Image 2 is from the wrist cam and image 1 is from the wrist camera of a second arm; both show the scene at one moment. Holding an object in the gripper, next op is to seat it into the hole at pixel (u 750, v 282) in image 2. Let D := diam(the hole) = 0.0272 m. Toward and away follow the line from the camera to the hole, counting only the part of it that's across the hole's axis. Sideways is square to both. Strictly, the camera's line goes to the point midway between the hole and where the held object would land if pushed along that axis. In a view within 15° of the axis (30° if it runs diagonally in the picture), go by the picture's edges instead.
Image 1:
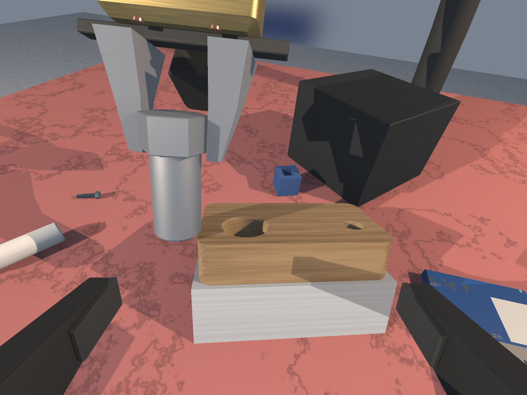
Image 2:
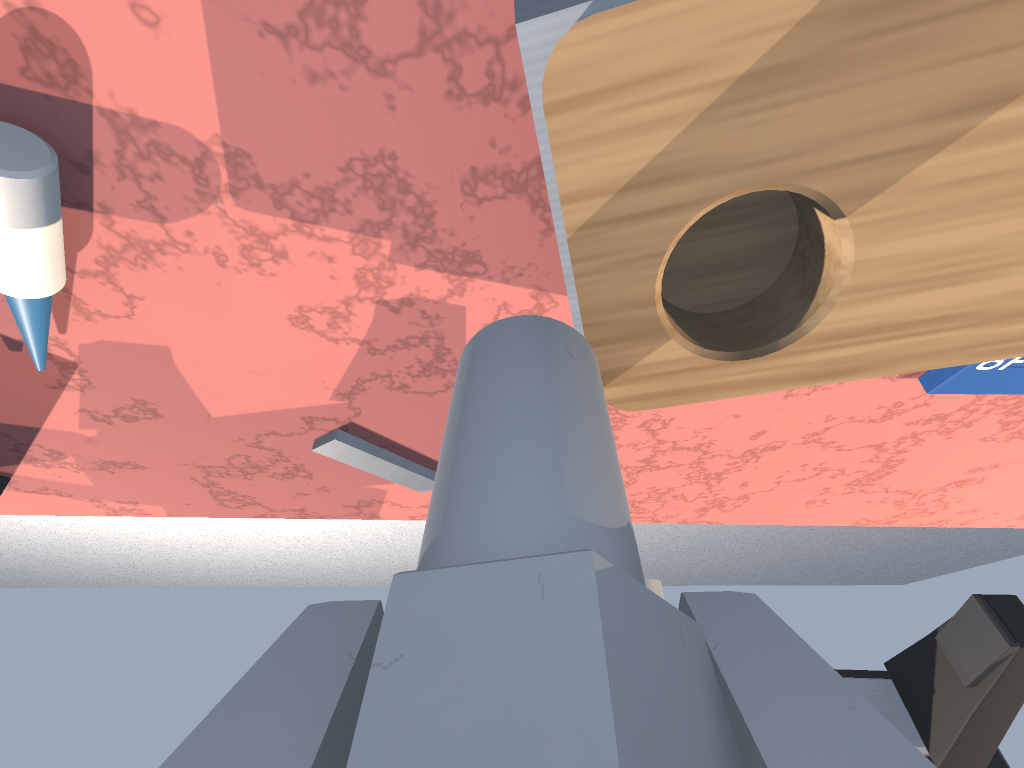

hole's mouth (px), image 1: (245,225)
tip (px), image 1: (178,231)
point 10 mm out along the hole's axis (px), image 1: (245,210)
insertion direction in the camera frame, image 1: [-0.04, 0.94, 0.33]
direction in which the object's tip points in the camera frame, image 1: [-0.09, 0.92, 0.37]
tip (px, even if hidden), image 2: (527,370)
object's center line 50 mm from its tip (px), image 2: (529,672)
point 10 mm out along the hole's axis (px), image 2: (775,310)
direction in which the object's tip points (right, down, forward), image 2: [0.02, -0.61, 0.79]
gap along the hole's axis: 0.8 mm
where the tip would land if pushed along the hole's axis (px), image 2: (528,367)
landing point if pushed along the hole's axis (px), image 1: (178,233)
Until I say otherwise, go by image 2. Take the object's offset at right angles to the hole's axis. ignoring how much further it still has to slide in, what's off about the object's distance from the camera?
it's too far
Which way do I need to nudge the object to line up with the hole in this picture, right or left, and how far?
Right, 39.1 mm
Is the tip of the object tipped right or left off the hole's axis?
left
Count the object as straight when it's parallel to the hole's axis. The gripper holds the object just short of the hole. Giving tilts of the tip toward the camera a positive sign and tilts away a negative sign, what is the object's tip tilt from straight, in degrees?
+3.3°
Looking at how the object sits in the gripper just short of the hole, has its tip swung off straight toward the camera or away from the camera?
Its tip has swung 3.3° toward the camera.
